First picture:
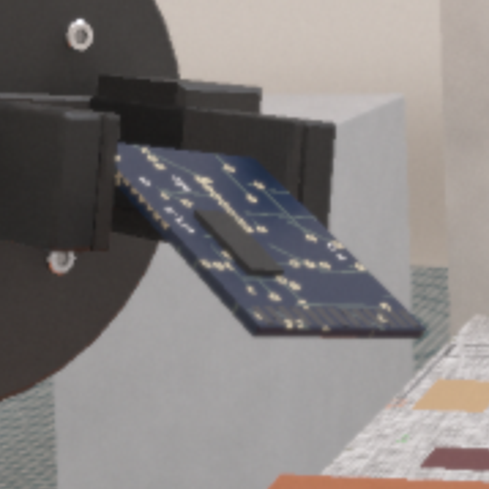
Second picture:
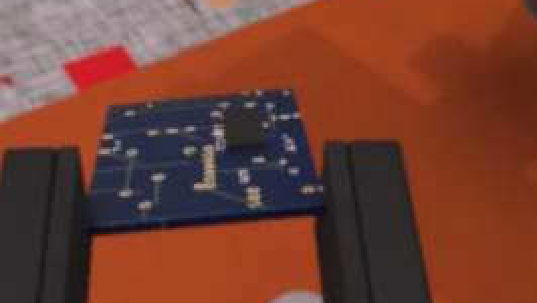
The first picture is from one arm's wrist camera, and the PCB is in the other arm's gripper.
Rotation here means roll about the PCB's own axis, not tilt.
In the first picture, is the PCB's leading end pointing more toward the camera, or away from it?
Toward

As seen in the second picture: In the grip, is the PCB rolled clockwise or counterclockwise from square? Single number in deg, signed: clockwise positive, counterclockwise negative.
-4.6

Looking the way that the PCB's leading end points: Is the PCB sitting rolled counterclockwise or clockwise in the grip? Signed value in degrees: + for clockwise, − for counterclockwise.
-4.6

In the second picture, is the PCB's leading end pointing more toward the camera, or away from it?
Away
